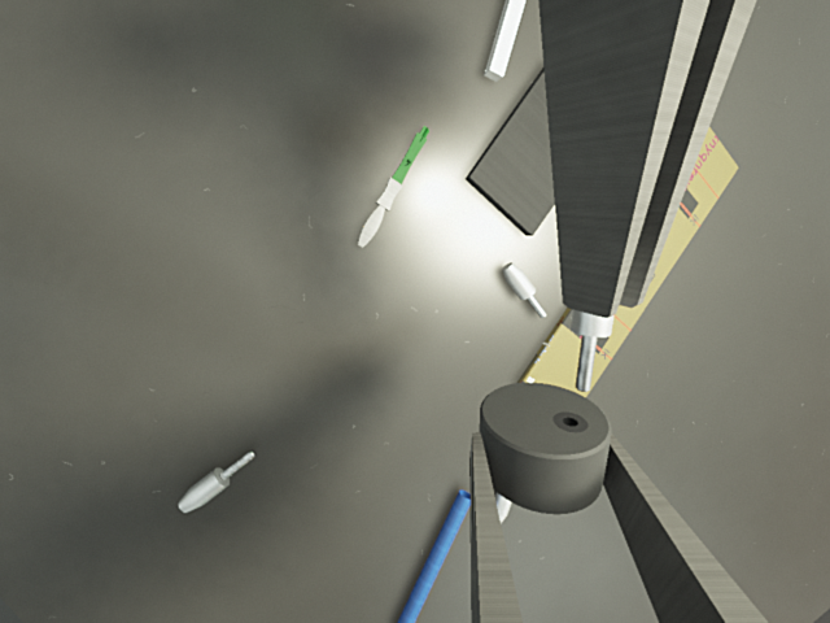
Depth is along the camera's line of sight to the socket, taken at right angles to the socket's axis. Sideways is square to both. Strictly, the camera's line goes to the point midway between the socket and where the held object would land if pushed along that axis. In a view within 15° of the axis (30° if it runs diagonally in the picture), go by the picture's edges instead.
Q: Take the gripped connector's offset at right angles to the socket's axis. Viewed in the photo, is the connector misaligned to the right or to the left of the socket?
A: Right

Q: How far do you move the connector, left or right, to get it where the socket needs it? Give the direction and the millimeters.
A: 2 mm left

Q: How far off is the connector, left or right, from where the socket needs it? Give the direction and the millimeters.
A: 2 mm right

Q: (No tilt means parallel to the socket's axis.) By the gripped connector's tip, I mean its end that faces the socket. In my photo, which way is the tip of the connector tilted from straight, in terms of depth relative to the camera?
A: Toward the camera

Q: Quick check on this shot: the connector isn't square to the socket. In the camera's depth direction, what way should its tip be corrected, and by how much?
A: Away from the camera, 5°
